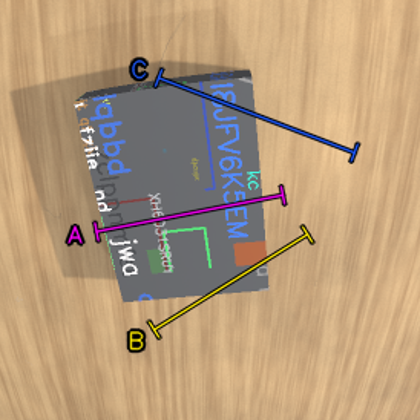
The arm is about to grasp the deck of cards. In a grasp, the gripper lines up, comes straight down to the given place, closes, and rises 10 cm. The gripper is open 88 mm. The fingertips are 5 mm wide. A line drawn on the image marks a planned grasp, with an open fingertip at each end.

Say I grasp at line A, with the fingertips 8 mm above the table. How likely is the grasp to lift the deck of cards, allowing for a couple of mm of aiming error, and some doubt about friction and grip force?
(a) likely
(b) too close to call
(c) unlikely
a
